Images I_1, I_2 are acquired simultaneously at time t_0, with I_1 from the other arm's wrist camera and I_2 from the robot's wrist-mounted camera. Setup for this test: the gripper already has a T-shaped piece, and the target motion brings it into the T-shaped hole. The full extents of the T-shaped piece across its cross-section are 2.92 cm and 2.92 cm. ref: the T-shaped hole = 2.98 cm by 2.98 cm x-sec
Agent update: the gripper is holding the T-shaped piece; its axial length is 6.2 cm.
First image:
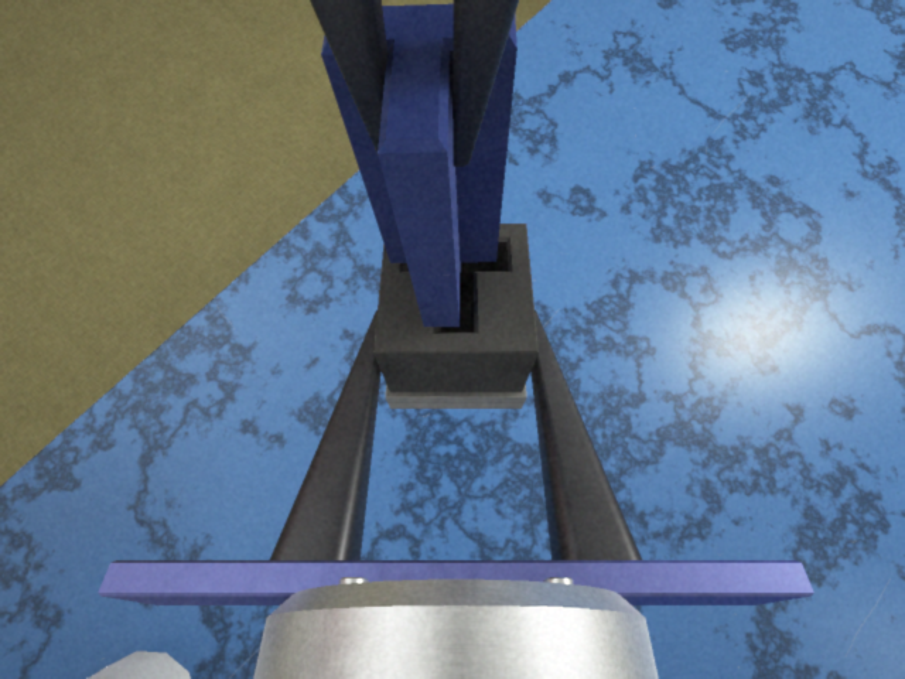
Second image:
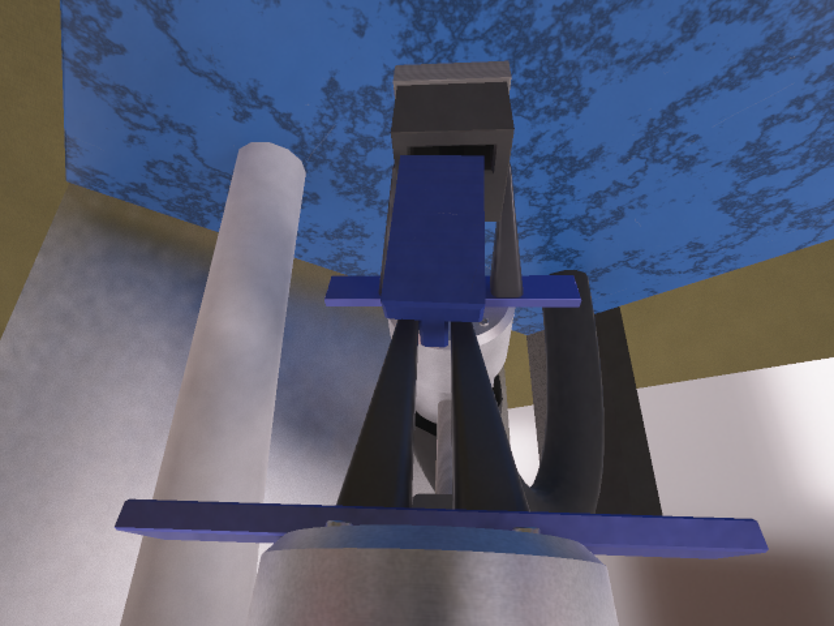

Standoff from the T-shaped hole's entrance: 1.4 mm
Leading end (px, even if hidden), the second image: [442, 184]
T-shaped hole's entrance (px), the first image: [456, 282]
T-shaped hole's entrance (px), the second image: [451, 182]
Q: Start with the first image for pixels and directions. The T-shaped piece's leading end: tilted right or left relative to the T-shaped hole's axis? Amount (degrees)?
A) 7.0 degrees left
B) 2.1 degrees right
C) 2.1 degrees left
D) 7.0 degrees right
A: B
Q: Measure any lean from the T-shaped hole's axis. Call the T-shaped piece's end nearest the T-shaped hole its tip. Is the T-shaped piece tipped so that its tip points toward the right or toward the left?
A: Its tip points toward the right.
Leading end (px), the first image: [443, 279]
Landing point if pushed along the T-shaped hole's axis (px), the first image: [443, 282]
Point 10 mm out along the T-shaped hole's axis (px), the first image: [456, 260]
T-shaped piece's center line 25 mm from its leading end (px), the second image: [438, 235]
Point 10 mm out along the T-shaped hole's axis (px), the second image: [451, 199]
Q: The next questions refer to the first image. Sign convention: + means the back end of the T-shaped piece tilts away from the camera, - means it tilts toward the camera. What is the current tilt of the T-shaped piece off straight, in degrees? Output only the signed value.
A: -4.8
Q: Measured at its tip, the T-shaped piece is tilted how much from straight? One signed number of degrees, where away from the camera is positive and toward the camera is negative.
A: +4.8°
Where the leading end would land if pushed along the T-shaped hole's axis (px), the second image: [442, 182]
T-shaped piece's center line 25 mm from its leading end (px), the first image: [436, 224]
